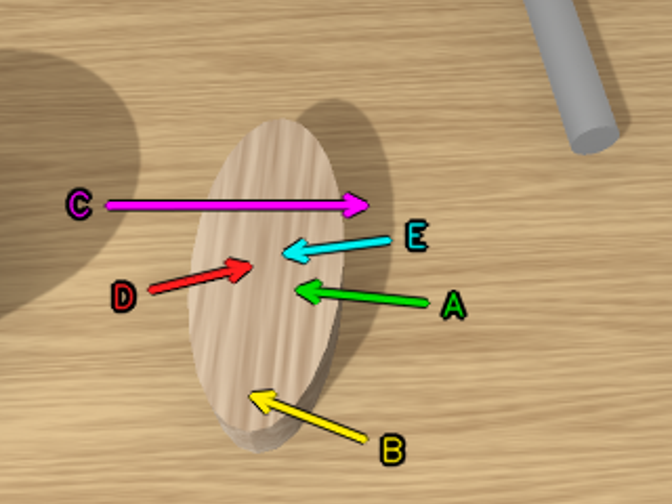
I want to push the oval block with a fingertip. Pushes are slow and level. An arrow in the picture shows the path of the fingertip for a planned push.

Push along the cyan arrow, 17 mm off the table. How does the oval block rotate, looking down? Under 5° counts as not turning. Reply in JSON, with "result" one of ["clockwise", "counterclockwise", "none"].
{"result": "counterclockwise"}
